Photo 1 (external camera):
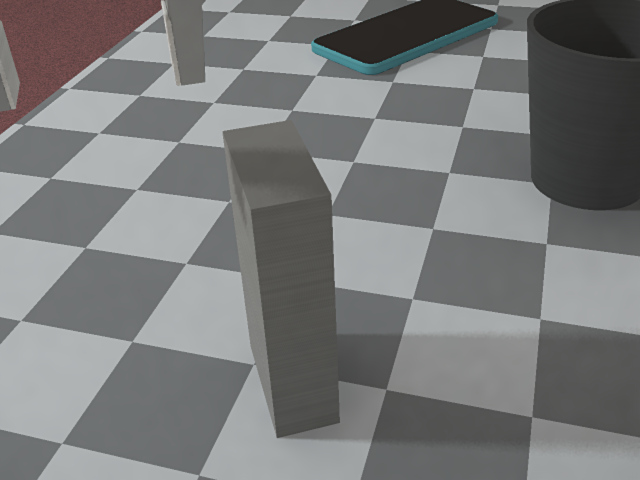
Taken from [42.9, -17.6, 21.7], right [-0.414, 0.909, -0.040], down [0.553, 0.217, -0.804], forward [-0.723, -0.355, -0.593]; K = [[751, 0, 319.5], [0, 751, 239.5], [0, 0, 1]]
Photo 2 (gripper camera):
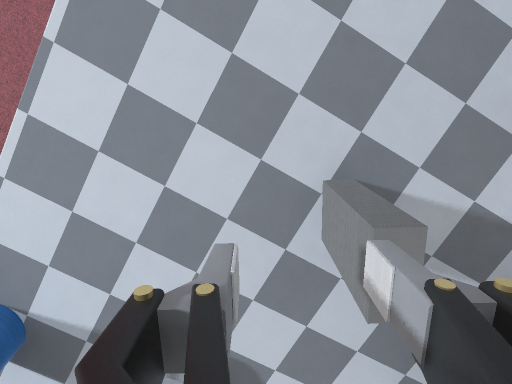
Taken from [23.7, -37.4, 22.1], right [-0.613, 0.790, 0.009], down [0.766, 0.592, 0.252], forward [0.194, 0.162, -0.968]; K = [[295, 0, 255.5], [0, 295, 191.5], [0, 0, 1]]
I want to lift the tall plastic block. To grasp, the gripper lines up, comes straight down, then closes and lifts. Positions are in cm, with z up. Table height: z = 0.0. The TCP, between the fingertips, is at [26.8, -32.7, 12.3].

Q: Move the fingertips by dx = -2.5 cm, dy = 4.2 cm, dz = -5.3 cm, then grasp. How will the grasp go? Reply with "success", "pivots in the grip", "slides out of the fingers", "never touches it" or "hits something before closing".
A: success

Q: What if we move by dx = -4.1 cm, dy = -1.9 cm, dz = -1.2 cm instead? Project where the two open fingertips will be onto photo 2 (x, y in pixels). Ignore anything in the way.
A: [265, 142] and [390, 140]

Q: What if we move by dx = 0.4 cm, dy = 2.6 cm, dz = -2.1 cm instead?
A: [282, 282] and [383, 280]

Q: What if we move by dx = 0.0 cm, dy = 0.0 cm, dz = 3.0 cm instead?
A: [233, 323] and [406, 319]

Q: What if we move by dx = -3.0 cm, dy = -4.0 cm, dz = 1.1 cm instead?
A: [188, 134] and [348, 131]
